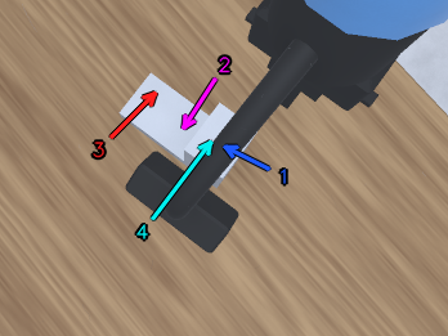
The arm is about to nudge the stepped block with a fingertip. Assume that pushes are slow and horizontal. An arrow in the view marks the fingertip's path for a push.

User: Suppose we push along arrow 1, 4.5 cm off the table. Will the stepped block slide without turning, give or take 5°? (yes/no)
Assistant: yes

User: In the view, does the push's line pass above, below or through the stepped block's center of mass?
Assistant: Through it

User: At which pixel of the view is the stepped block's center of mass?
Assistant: [202, 139]

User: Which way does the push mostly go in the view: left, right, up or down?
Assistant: left

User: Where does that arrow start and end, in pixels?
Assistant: From [268, 168] to [225, 147]
